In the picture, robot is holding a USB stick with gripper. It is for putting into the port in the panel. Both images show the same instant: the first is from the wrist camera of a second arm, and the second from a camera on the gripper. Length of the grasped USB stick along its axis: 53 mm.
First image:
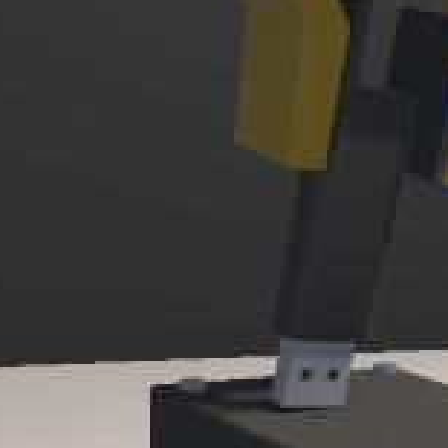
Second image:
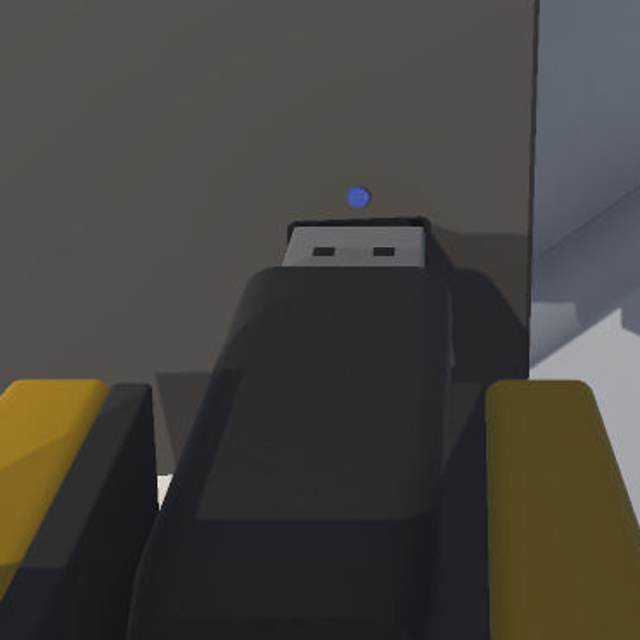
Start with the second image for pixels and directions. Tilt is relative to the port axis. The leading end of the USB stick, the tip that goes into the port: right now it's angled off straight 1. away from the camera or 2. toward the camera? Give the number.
1

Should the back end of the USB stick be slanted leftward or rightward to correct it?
It should be slanted rightward.

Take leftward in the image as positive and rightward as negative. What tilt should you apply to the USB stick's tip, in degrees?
4.9°

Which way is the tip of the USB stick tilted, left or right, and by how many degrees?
Right, 4.9 degrees
